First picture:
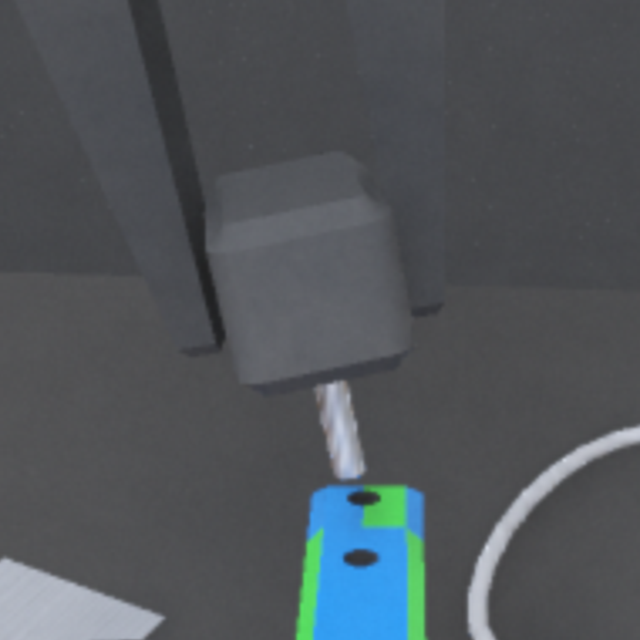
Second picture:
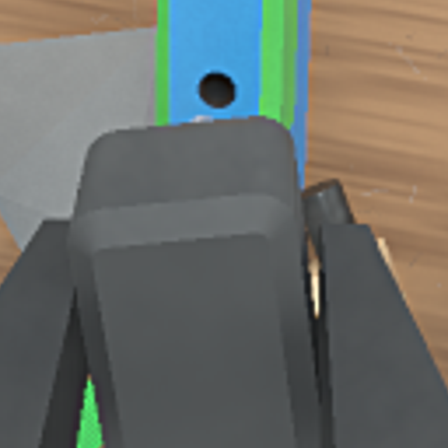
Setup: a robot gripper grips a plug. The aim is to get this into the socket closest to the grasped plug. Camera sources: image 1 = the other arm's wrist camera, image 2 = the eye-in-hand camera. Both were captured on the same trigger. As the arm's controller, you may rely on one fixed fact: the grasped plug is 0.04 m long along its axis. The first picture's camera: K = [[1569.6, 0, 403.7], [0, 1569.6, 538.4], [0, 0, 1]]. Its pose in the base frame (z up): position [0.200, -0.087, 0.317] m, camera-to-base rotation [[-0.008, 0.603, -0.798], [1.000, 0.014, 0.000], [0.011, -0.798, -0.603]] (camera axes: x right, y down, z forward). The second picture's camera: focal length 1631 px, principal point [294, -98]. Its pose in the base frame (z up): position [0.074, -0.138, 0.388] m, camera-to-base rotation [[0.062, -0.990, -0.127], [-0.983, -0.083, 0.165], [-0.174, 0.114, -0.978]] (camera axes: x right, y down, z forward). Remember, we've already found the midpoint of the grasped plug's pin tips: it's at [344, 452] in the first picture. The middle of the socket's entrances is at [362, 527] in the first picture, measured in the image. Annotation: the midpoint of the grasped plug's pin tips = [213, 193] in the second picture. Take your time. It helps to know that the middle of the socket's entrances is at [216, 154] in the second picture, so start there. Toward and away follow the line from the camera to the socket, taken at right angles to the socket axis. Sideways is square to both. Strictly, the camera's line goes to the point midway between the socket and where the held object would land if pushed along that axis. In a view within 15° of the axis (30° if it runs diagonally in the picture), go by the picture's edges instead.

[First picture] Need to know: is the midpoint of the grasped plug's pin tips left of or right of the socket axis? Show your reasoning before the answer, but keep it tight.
Tip at [344, 452], socket at [362, 527]
Gap along the axis ≈ 12.6 mm
Pushed straight in, it lands at [346, 528]
Its miss has a component of 16.5 px left
Scale that way ≈ 6.63 px/mm
Offset = 16.5 / 6.63 = 2.5 mm
Final answer: Left
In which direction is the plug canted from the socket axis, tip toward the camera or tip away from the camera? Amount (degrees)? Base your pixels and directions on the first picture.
Toward, 5°
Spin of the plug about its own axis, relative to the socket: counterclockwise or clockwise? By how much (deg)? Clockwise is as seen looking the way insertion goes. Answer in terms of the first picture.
Counterclockwise, 8°
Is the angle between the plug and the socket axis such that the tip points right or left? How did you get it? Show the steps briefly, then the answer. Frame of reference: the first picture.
Tip at [344, 452]
30 mm back along its center line: [302, 254]
If it were straight, that would be at [340, 255]
The difference has a component of 38.8 px left
At about 7.24 px/mm, that's 38.8 / 7.24 = 5.4 mm
Its rear end leans asin(5.4 / 30) = 10° that way, so its tip points right
Final answer: Right
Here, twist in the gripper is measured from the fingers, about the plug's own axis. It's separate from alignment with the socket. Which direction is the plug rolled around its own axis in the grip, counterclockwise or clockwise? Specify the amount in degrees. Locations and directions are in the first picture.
Counterclockwise, 8°
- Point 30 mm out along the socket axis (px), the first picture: [359, 340]
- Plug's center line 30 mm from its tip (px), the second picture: [204, 329]
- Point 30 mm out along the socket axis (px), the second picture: [162, 256]
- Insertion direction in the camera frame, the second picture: [0.17, -0.26, 0.95]
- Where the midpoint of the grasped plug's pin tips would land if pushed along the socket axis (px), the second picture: [233, 154]
